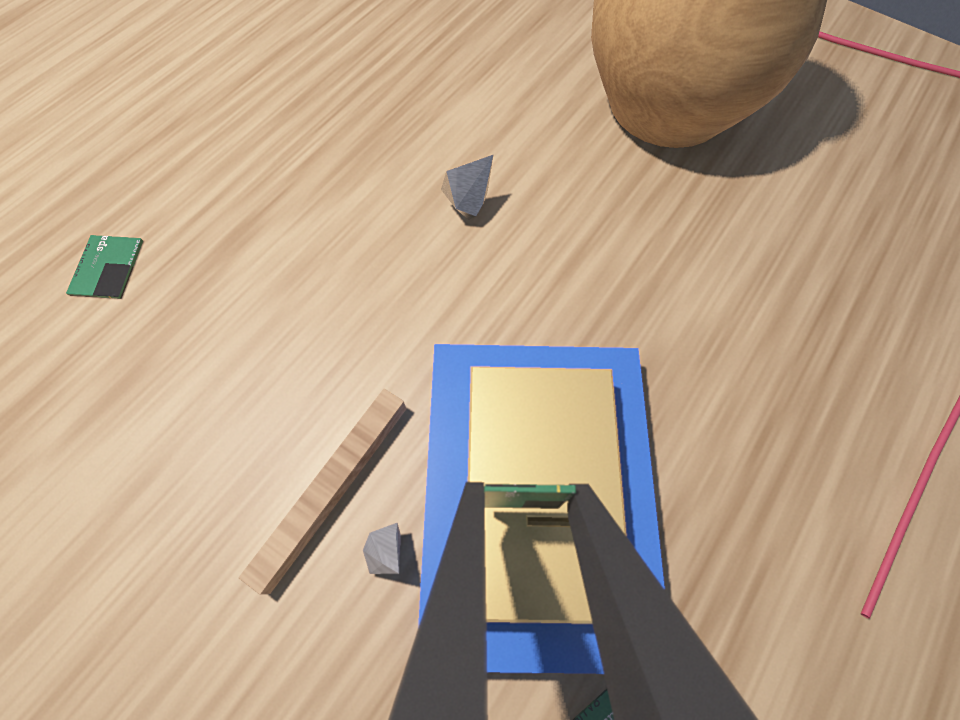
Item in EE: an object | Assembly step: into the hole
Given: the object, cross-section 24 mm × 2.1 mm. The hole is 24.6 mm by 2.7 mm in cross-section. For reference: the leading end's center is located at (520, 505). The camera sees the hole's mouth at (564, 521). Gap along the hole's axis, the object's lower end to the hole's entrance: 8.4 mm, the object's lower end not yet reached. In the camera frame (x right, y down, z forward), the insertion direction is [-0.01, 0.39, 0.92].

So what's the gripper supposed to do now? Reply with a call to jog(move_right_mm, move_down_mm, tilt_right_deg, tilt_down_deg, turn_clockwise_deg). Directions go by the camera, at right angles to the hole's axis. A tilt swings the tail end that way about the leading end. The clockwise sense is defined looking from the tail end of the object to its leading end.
jog(15.2, 4.1, 0, 0, 0)
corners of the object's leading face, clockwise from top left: (483, 501), (558, 502), (558, 509), (483, 507)
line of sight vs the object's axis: 9 deg
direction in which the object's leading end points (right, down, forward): [-0.01, 0.39, 0.92]
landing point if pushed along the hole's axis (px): (518, 508)
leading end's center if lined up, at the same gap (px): (568, 518)
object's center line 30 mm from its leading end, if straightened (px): (529, 489)
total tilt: 0 deg
